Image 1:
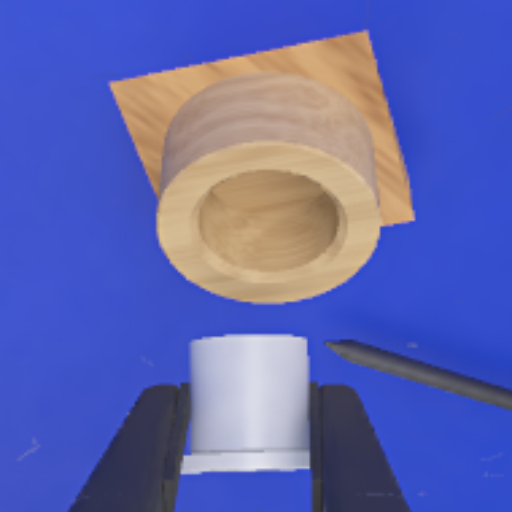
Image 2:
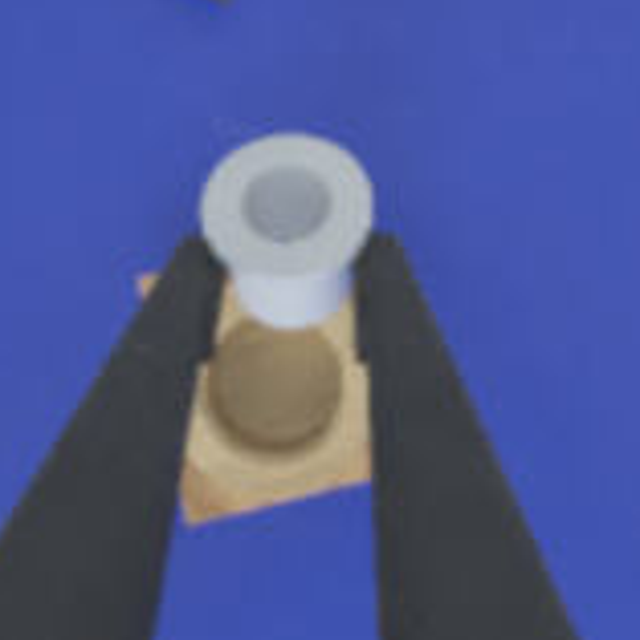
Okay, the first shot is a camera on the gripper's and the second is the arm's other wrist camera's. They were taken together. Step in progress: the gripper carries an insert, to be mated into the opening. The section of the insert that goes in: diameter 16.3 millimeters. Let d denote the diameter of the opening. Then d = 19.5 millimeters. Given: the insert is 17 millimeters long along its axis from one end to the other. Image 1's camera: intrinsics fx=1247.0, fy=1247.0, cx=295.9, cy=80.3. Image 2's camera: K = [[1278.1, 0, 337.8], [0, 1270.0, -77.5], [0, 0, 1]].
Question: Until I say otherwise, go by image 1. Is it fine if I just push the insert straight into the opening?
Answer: Not yet. Tilt the insert's rear end 34 degrees to the near side, pivoting on its leading end. Move the insert 3 mm right and 15 mm to the near side. Then push it straight in.
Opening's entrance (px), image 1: (268, 228)
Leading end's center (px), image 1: (249, 341)
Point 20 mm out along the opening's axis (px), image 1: (268, 342)
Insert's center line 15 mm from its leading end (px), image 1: (250, 453)
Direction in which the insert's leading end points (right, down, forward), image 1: [-0.03, -0.95, 0.31]
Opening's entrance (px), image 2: (274, 382)
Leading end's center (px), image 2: (293, 274)
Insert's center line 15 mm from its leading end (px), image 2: (287, 212)
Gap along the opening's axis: 7 mm
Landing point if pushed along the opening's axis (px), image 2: (295, 272)
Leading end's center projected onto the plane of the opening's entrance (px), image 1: (249, 304)
